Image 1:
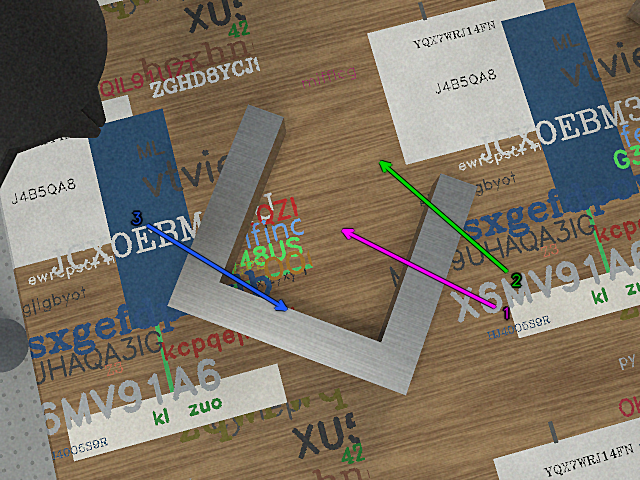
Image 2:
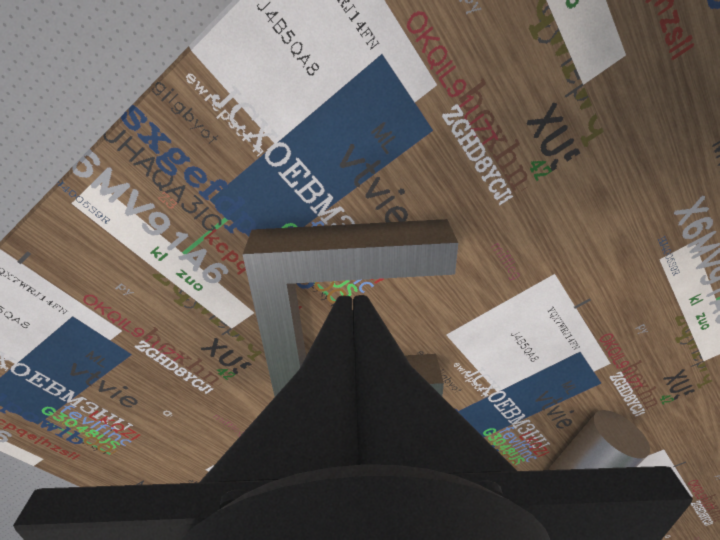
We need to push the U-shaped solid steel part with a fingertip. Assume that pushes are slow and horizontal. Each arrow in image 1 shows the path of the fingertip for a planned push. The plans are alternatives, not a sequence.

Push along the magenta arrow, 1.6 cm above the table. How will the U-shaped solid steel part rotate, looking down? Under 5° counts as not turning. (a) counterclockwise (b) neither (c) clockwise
a

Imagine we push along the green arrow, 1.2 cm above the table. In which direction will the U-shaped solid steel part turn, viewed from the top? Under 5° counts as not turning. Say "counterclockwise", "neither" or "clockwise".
counterclockwise
